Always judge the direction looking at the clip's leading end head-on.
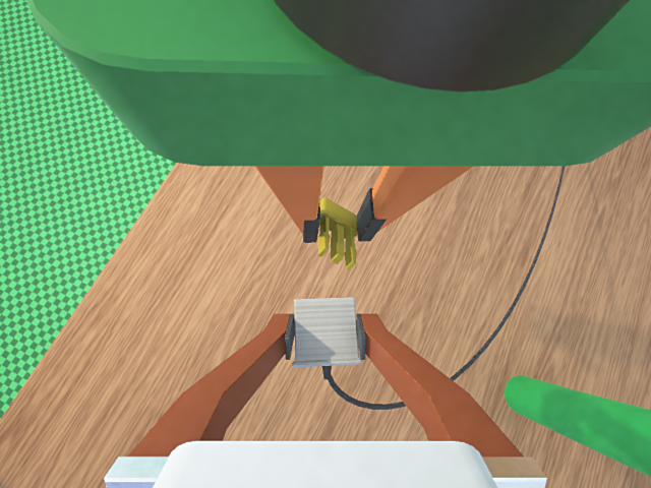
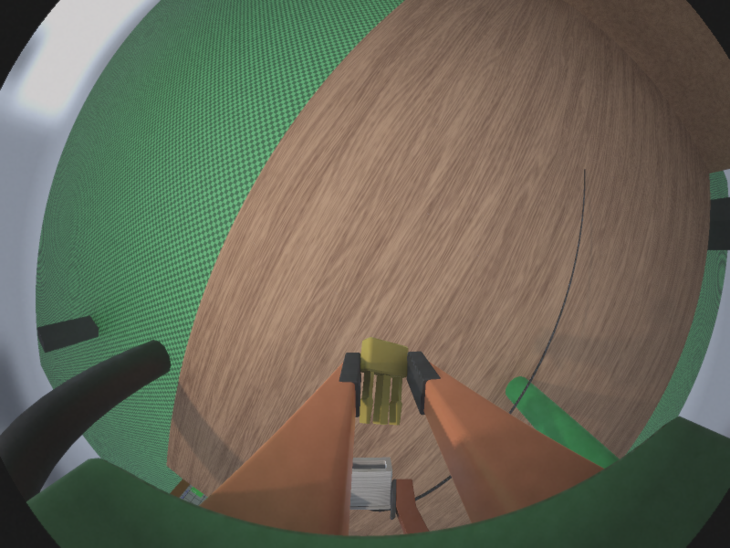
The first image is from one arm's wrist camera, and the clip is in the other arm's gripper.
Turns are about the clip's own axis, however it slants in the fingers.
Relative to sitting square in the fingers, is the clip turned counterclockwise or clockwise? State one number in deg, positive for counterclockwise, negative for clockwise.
-32
